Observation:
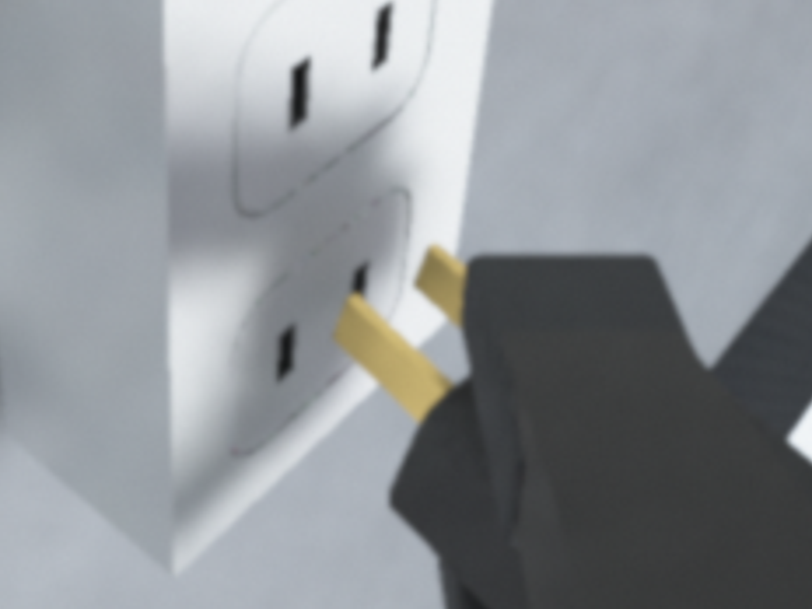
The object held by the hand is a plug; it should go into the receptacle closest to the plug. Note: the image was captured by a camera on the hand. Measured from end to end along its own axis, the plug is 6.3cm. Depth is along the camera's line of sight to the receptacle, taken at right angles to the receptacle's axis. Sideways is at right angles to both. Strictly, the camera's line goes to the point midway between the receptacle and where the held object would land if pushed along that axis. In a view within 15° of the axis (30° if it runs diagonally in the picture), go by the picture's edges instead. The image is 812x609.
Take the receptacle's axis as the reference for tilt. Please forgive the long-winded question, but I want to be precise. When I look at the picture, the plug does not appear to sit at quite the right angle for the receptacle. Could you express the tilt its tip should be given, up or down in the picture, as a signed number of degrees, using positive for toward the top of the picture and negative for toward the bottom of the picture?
-10°
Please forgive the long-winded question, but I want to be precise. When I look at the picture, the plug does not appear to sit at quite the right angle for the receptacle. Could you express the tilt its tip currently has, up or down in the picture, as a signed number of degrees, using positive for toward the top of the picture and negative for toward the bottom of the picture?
+10°
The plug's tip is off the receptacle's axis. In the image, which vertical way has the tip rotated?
Up
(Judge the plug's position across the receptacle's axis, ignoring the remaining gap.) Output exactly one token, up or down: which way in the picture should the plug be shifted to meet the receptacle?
down
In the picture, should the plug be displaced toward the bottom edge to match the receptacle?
Yes
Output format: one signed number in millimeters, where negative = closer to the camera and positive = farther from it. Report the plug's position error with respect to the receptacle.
-5
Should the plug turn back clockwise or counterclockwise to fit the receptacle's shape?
counterclockwise
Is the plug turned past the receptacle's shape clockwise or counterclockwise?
clockwise
